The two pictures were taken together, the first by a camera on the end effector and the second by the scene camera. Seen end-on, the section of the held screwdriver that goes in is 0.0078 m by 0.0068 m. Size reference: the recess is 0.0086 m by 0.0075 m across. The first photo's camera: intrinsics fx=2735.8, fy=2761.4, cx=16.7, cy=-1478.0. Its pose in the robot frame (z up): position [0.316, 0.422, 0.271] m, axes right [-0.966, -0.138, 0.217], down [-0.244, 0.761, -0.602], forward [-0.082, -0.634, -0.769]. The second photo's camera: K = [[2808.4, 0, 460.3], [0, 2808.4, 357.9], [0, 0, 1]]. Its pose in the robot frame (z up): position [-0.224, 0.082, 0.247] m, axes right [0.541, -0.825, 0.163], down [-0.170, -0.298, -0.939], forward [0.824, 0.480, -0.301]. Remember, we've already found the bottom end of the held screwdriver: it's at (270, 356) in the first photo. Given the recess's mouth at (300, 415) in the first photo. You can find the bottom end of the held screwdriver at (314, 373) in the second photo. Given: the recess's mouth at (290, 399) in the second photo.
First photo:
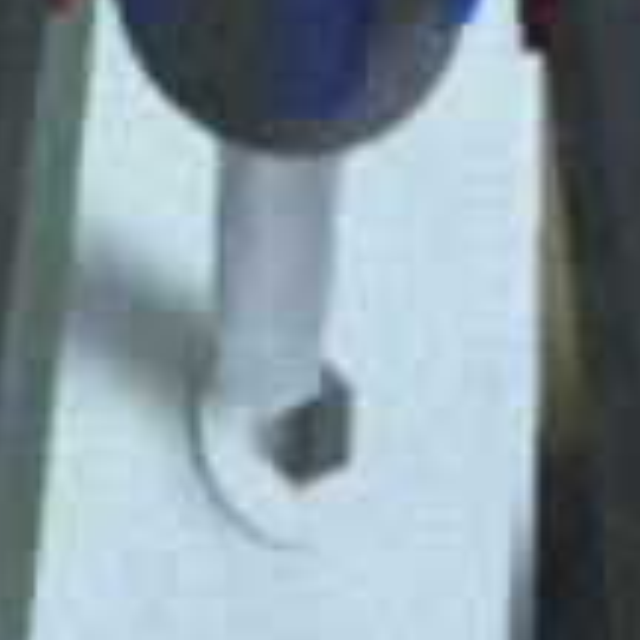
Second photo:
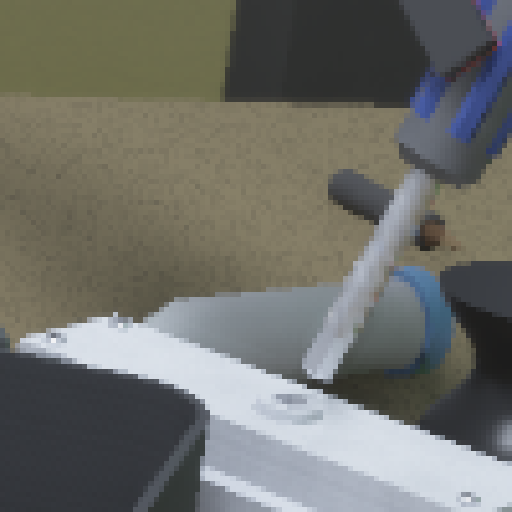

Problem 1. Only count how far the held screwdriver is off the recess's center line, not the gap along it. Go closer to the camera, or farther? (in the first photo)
Farther.

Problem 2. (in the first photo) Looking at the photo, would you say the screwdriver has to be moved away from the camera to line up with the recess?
Yes

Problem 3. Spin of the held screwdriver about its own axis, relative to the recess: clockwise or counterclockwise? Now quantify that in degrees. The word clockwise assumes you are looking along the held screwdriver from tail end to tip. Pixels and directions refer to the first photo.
1° counterclockwise

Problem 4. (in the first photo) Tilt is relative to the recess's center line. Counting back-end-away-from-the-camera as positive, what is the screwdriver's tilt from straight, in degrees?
-11 degrees

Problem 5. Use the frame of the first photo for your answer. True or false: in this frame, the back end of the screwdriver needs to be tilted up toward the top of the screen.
False

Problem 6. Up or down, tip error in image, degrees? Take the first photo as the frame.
Down 19°
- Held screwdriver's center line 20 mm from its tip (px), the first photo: (276, 226)
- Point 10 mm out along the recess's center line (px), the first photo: (345, 404)
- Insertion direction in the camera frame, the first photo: [-0.22, 0.60, 0.77]
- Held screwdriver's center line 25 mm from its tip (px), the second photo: (371, 273)
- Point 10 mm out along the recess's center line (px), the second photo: (297, 355)
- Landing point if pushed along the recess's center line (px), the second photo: (310, 399)
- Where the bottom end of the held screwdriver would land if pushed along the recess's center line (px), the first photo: (246, 364)

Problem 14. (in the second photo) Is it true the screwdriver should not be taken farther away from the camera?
Yes

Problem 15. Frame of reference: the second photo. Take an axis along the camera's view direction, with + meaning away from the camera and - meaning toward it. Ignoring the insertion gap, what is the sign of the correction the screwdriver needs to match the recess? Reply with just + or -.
-
